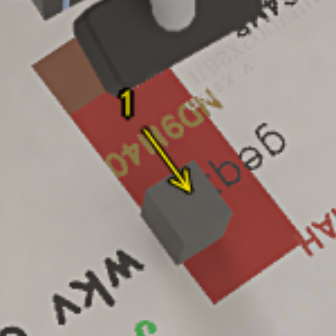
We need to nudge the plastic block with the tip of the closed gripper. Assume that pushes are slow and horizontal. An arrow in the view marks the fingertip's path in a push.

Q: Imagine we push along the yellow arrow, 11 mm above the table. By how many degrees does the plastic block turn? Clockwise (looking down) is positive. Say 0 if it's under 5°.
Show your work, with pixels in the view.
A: The push goes from (144, 129) to (188, 189).
In the view, it goes mostly down.
The center of mass is at (185, 213). Projected to the push's height, it's at (183, 218).
The push's line passes right of the center of mass.
Pushing down, right of the center of mass, turns it clockwise.
Answer: 9
